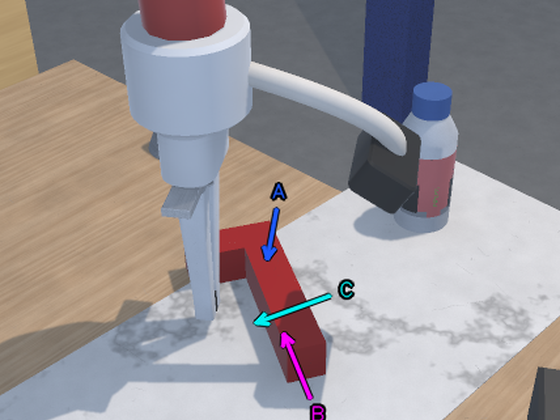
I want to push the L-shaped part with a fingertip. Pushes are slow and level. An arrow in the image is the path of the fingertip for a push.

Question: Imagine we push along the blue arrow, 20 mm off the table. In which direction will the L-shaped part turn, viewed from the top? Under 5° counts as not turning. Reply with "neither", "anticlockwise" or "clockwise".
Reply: neither
